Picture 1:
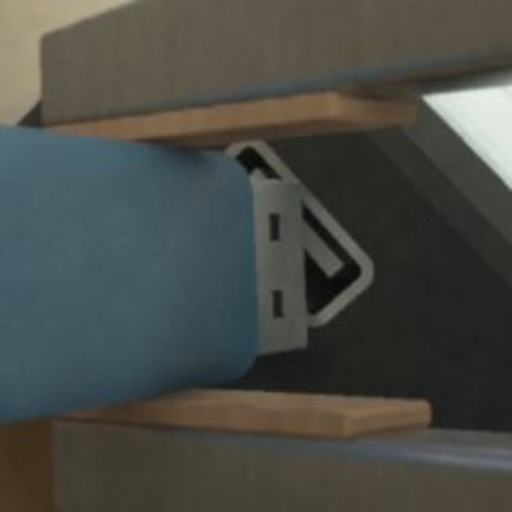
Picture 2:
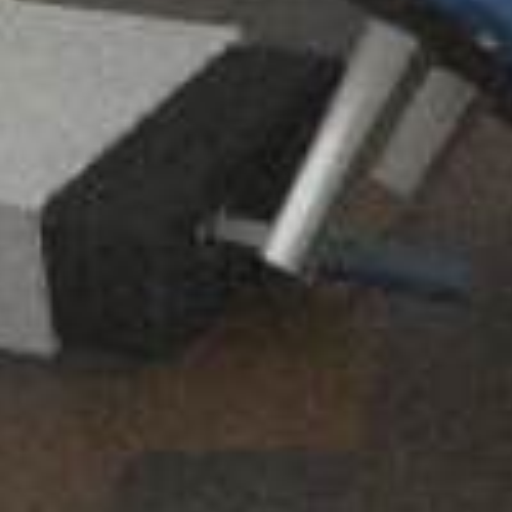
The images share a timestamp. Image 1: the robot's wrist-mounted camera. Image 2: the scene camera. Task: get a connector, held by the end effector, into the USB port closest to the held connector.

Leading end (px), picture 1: (275, 265)
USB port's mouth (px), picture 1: (280, 229)
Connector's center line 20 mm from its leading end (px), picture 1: (156, 268)
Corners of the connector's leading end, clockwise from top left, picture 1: (242, 184), (301, 181), (308, 348), (249, 348)
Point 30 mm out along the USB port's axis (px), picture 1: (108, 223)
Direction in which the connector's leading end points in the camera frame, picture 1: [0.58, 0.04, 0.81]
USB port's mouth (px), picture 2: (217, 228)
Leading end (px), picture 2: (228, 233)
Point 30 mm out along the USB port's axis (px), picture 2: (367, 253)
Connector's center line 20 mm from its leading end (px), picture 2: (326, 253)
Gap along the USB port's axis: 1.1 mm
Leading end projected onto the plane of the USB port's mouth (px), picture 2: (223, 232)
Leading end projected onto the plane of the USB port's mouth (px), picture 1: (280, 265)

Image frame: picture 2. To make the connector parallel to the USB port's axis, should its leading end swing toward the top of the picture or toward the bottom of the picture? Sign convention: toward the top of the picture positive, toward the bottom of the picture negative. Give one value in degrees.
-2.2

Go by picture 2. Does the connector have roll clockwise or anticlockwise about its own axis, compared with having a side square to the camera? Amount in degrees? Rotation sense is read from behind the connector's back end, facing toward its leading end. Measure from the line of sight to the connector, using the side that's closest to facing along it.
Unclear from this view: probably between 25.0° clockwise and 12.0° anticlockwise. A closer look or another angle would help.

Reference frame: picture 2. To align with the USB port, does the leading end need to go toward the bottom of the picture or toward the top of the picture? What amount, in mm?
0.5 mm up

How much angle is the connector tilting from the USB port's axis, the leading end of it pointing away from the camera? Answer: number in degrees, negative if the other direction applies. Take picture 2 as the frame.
0.3

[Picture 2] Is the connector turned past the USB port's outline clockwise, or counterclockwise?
clockwise

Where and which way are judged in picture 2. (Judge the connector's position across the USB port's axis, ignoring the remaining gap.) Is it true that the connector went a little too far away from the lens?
Yes
